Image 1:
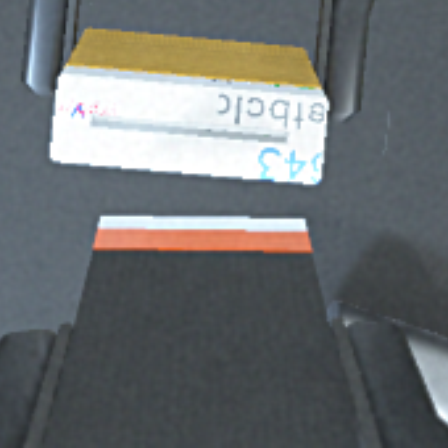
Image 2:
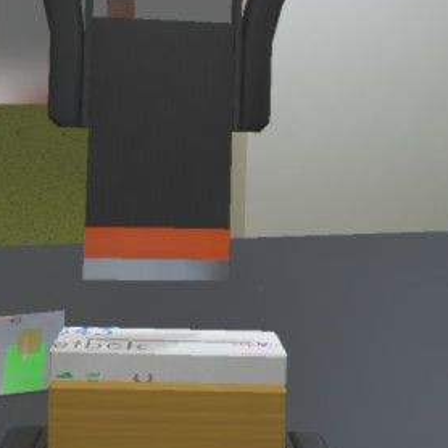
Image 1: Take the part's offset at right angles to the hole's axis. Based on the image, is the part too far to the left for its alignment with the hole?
No

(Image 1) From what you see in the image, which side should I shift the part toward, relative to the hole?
The left

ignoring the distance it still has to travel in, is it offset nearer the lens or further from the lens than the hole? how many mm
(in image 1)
further from the lens, 10 mm

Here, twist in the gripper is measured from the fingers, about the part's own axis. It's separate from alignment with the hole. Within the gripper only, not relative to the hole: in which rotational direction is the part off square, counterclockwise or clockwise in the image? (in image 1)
Clockwise

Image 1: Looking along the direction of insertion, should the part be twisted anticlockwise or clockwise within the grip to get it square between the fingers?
anticlockwise

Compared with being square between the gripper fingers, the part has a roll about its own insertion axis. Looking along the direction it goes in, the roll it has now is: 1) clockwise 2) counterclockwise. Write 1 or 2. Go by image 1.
1

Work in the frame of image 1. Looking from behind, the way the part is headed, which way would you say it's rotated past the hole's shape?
Counterclockwise.
